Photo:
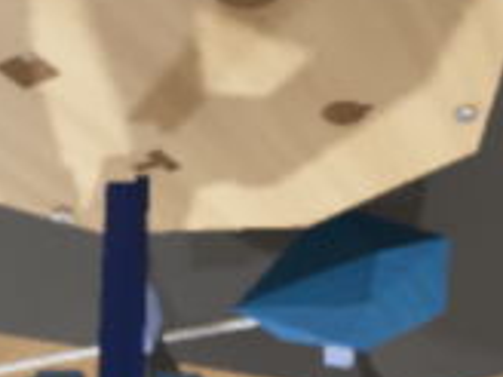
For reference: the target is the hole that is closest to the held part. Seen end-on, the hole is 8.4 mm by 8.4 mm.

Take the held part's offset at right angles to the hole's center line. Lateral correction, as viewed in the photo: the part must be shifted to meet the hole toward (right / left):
Right
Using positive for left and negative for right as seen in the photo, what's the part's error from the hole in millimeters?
+4.3 mm
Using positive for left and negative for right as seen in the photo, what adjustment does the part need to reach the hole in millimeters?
-4.3 mm
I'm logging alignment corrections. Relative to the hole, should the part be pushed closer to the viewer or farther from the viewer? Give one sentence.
It should be pushed farther from the viewer.
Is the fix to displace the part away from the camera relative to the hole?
Yes
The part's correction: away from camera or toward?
Away from the camera.
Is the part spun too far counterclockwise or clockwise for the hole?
Clockwise
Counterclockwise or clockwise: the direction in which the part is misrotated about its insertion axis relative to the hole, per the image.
clockwise
